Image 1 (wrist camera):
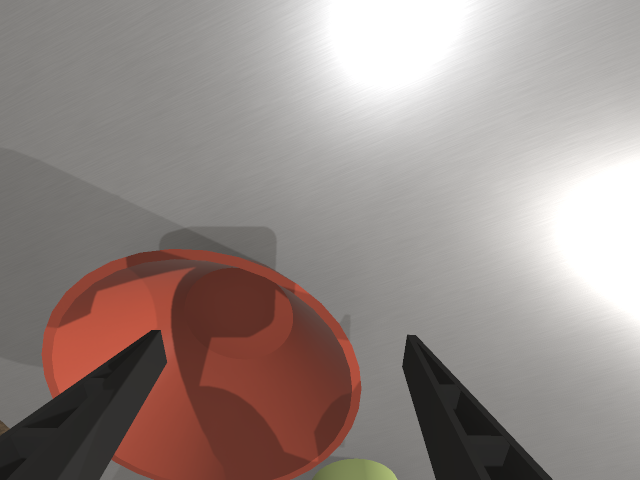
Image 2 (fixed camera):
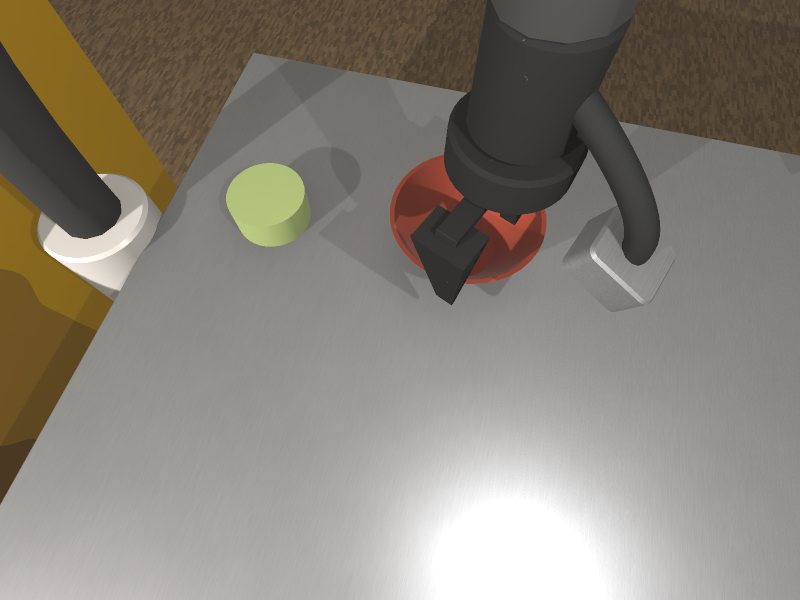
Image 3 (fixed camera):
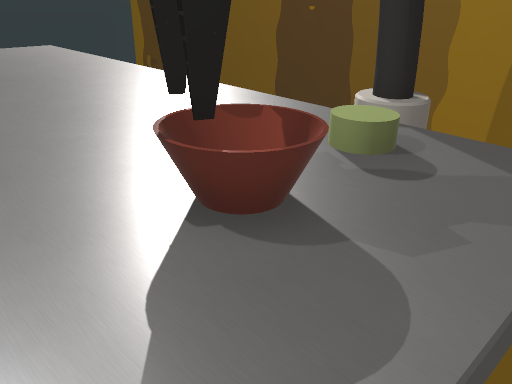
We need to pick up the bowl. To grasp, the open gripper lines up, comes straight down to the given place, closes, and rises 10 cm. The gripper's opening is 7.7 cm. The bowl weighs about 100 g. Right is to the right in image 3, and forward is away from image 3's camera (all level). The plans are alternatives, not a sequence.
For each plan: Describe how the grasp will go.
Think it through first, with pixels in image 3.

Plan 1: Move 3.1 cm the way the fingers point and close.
Open fingertips: (179, 132) and (204, 164)
Their height above the table: 2.9 cm
Way in: clear.
The fingers overlap it by 2.3 cm from their tips.
Width at the pads: 3.1 cm
Once gripped, the pads press on it about 20° from head-on.
Weight: about 100 g
Center of mass: (241, 163), 5.1 cm horizontally from the middle of where it's gripped
That's more twist than the pads can resist.
Answer: It swings in the fingers, since they grip too far from its center of mass.

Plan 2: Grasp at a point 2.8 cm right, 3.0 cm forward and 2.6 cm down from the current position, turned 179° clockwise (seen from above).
Open fingertips: (216, 117) and (249, 143)
Their height above the table: 3.4 cm
Way in: clear.
The fingers overlap it by 1.9 cm from their tips.
Width at the pads: 1.5 cm
Once gripped, the pads press on it about 20° from head-on.
Weight: about 100 g
Center of mass: (241, 163), 5.3 cm horizontally from the middle of where it's gripped
That's more twist than the pads can resist.
Answer: It swings in the fingers, since they grip too far from its center of mass.
